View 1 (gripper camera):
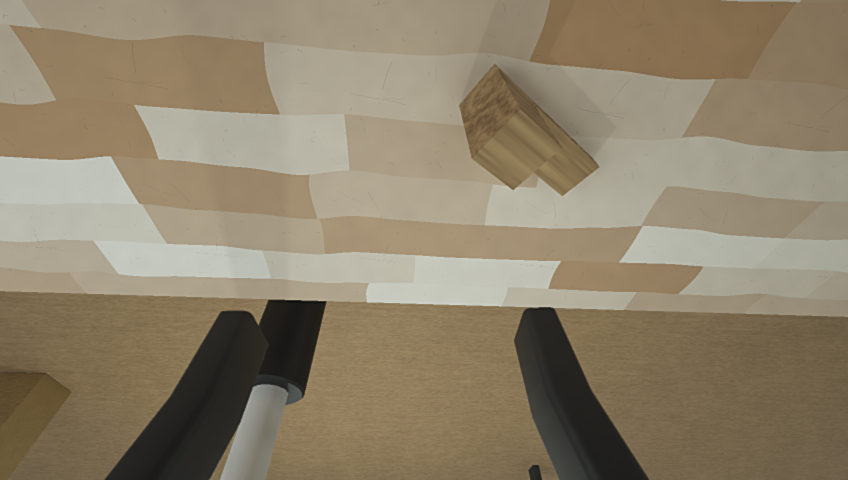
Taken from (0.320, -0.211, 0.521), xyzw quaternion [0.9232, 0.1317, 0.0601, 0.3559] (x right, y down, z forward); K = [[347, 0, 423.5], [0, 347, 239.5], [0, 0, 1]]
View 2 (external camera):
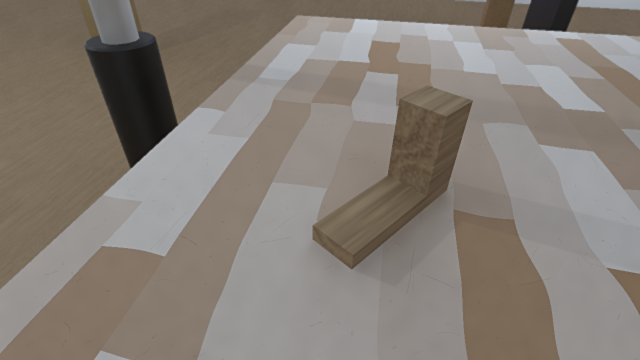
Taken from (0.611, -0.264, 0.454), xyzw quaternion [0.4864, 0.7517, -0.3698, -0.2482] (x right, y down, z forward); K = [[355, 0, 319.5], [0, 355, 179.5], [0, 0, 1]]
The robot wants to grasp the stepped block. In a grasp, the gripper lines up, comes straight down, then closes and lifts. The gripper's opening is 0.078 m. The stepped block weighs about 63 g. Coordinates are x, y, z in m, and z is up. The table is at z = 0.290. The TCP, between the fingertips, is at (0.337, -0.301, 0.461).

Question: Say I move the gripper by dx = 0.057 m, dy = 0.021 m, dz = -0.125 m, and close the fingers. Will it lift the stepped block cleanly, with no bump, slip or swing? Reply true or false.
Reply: true

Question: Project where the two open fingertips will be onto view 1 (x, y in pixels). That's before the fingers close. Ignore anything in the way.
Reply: (440, 132) and (578, 132)

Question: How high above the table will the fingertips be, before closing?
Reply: 0.047 m
